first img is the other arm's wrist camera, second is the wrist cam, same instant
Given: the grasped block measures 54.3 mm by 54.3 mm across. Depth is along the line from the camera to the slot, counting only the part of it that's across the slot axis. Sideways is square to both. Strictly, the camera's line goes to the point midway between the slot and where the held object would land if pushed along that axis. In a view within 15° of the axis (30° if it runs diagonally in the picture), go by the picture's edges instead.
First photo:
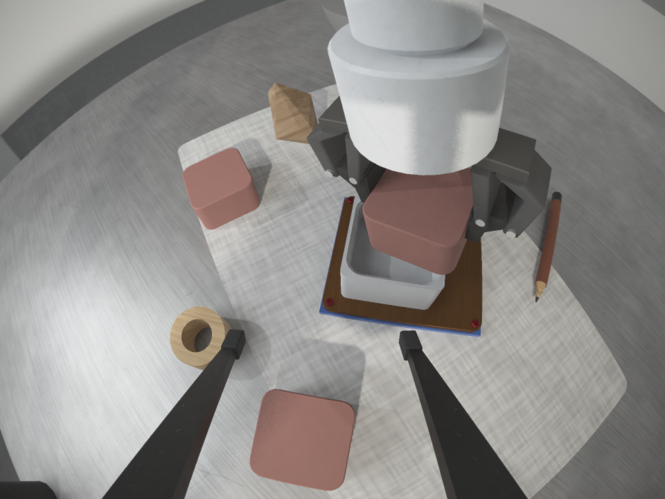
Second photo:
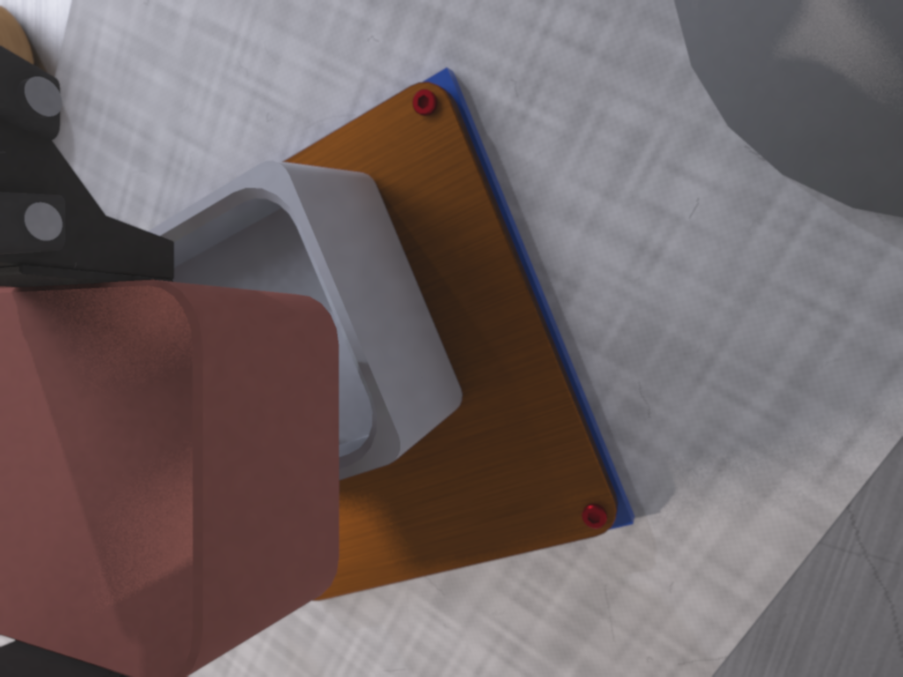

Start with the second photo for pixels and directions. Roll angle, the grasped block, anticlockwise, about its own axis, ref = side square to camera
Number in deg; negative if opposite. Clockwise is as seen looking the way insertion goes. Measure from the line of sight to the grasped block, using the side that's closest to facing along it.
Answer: -12
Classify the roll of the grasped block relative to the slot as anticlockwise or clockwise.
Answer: clockwise
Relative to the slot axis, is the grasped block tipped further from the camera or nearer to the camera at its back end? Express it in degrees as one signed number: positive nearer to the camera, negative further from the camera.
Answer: -1
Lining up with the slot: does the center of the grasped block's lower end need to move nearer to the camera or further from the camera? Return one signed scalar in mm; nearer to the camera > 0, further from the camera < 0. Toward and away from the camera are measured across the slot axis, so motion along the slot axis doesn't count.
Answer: -3.7
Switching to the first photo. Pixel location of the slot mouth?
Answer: [397, 237]
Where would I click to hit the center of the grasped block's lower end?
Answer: [424, 225]
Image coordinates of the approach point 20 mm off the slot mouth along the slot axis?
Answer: [402, 220]
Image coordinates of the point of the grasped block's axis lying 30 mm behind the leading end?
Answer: [425, 194]
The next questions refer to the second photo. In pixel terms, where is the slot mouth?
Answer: [225, 360]
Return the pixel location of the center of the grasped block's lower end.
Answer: [222, 439]
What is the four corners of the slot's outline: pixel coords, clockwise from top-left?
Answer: [89, 287], [271, 181], [382, 444], [186, 510]
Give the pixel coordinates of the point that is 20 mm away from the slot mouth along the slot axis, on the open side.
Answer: [151, 383]
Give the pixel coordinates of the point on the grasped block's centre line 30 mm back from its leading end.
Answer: [71, 468]
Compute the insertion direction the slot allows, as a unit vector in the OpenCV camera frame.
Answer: [0.34, -0.18, 0.92]
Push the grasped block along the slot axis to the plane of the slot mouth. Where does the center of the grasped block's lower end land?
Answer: [264, 419]
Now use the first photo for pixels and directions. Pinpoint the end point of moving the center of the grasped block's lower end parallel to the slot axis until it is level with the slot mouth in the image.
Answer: [420, 236]
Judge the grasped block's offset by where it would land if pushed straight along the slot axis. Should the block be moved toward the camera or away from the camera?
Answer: toward the camera
